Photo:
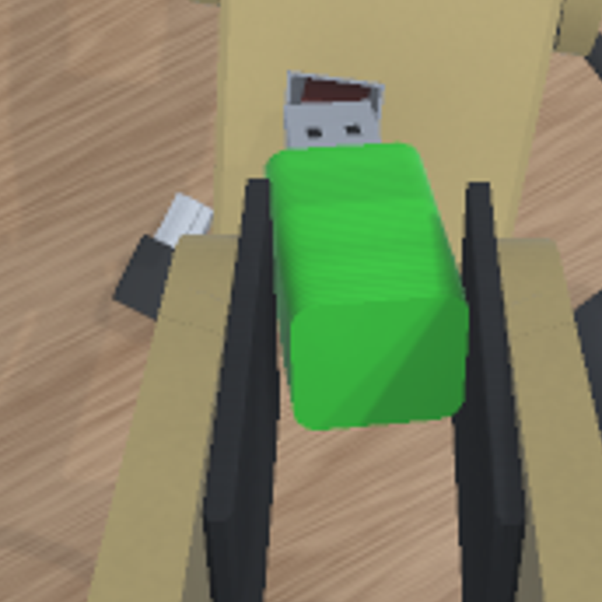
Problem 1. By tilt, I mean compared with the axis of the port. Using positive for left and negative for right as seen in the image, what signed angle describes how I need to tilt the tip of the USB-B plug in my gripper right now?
-12.1°
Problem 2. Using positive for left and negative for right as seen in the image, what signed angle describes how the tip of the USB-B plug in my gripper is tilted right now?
12.1°
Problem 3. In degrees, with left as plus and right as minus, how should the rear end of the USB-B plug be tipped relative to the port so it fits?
+12.1°
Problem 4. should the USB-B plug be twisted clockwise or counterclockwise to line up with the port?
clockwise
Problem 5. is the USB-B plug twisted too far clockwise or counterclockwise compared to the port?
counterclockwise
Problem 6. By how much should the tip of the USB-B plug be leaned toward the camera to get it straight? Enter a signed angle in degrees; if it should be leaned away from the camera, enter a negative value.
4.3°
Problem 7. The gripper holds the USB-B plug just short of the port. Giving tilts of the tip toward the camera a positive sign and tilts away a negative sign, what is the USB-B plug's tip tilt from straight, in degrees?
-4.3°
